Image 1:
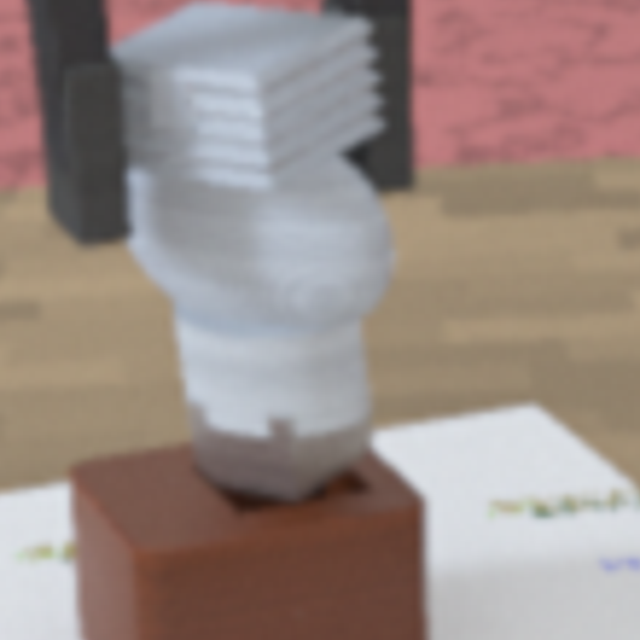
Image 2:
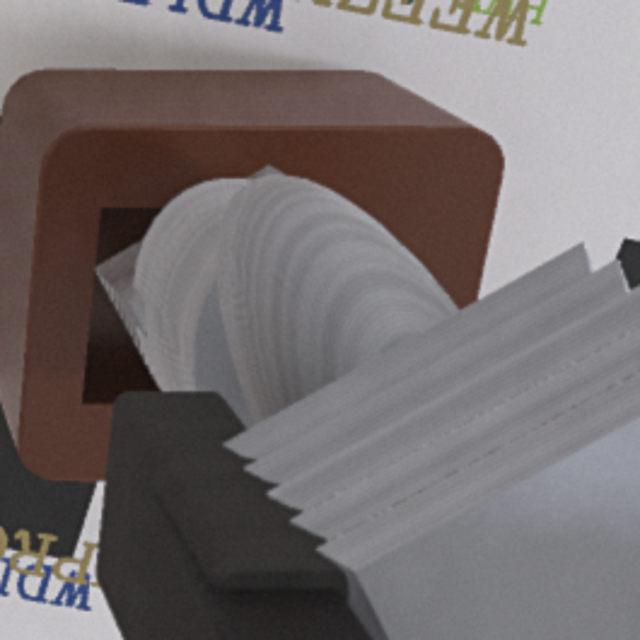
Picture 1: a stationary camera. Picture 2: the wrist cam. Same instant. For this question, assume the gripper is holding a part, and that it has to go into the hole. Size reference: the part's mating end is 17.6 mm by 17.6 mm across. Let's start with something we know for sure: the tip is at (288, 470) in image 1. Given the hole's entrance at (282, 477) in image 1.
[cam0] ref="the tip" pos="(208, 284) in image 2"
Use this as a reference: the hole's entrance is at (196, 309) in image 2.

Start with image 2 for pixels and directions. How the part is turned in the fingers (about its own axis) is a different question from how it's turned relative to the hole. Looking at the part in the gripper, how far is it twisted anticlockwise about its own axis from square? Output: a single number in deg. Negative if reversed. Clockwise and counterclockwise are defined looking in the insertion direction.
31.5
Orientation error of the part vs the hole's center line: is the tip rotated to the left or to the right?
Left
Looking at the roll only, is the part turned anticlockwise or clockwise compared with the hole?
Anticlockwise
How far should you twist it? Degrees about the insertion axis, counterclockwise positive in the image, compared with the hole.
-31.5
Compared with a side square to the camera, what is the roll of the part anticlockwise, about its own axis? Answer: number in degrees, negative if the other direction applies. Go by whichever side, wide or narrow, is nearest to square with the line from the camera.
-18.6
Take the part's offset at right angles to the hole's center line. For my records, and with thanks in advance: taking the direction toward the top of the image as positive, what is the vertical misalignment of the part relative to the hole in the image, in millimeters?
+3.3 mm
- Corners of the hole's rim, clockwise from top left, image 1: (190, 464), (324, 442), (375, 490), (238, 514)
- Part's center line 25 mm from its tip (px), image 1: (264, 303)
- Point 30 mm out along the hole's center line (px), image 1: (275, 272)
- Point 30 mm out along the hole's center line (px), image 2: (295, 442)
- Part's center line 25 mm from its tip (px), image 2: (327, 388)
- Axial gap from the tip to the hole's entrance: 2.3 mm
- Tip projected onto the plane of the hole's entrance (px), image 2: (202, 276)
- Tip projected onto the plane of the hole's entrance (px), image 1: (289, 486)
